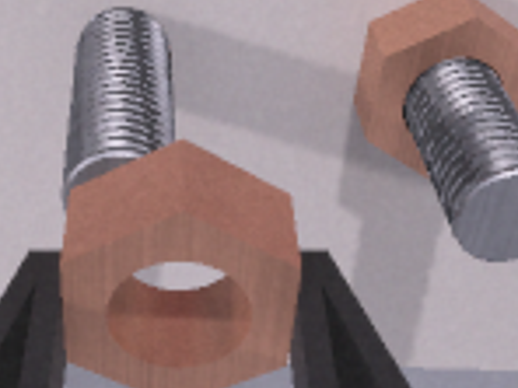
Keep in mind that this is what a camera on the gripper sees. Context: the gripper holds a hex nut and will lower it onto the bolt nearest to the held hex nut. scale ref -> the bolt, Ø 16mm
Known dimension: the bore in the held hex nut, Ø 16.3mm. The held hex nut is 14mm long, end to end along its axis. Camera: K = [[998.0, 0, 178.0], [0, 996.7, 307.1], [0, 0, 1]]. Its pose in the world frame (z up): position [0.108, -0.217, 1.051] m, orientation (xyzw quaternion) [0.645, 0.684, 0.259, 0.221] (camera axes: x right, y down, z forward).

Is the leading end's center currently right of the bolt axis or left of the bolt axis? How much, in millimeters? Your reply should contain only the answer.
7 mm right
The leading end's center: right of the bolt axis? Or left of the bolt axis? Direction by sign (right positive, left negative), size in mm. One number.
7
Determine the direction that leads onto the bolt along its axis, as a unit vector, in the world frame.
[0.00, 0.00, -1.00]
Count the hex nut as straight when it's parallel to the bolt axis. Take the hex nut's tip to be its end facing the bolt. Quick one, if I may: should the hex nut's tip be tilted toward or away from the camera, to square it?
Away
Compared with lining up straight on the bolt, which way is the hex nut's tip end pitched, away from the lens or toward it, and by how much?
Toward the lens, 3°
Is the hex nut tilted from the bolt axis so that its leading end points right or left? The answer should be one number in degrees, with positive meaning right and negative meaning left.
2
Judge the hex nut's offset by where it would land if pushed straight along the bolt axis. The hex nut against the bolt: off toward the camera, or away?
toward the camera
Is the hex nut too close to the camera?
Yes.
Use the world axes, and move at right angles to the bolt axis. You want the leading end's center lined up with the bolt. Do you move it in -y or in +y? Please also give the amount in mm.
7 mm -y
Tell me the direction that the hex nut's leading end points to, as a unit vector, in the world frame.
[-0.06, 0.03, -1.00]
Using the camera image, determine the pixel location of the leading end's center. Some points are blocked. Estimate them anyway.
(179, 240)
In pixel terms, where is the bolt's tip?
(120, 203)
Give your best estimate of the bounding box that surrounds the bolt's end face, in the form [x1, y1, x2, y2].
[65, 156, 174, 246]
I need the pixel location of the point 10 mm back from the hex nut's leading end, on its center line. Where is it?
(179, 295)
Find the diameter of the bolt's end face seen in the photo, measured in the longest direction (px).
109
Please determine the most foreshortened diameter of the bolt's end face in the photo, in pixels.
90
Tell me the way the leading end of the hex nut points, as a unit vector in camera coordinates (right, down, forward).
[0.00, -0.68, 0.73]
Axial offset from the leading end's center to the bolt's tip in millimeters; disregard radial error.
13 mm
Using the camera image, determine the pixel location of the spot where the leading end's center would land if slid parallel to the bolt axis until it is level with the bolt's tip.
(175, 181)
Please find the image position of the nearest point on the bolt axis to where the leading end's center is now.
(118, 262)
